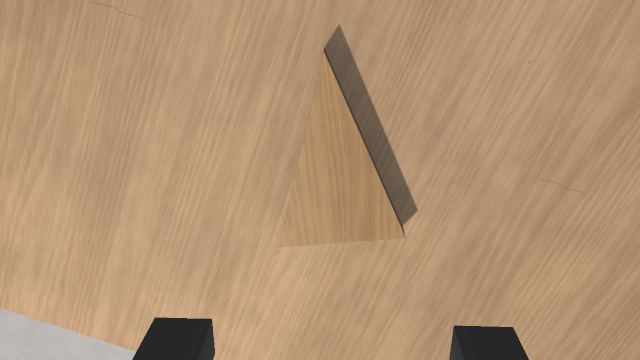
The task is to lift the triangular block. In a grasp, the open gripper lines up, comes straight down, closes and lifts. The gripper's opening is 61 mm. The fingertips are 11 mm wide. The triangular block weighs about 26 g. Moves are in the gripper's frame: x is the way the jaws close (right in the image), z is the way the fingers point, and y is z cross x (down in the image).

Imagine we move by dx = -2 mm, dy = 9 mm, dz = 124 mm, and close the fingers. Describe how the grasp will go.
It's held firmly, and lifts cleanly.

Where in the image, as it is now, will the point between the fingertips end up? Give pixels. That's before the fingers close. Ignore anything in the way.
(329, 183)

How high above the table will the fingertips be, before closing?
11 mm

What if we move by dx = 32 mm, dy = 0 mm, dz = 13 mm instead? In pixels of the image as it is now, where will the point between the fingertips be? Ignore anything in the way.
(446, 310)
